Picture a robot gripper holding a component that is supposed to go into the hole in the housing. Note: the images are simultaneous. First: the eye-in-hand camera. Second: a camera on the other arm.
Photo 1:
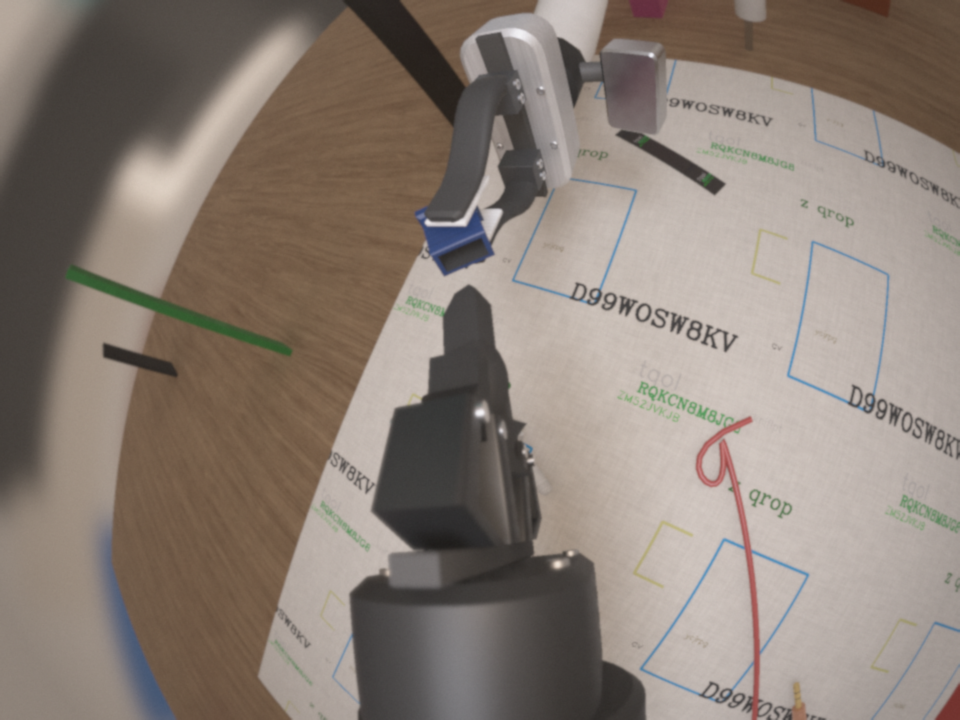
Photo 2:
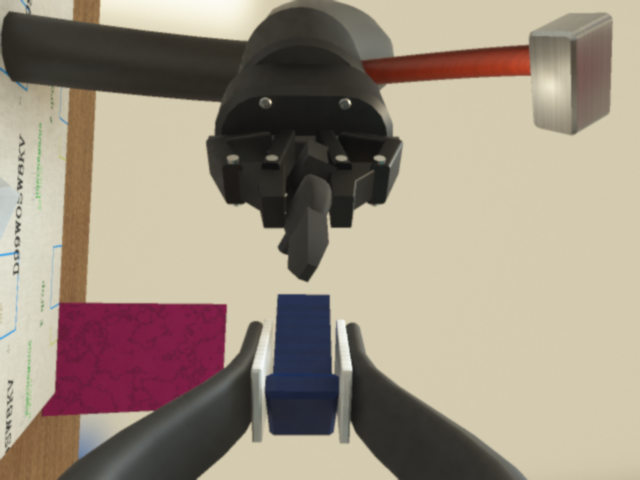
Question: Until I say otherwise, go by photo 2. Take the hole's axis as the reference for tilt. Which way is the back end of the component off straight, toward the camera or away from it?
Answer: Away from the camera, by 11°.
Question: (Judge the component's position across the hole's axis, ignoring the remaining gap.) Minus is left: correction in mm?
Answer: -1.2 mm
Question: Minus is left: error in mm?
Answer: 1.2 mm
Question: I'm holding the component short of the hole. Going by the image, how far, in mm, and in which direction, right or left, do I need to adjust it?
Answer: 1.2 mm, left
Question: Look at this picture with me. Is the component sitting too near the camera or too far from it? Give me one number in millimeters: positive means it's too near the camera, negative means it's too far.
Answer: -3.4 mm
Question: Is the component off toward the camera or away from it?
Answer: away
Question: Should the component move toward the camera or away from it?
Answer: toward
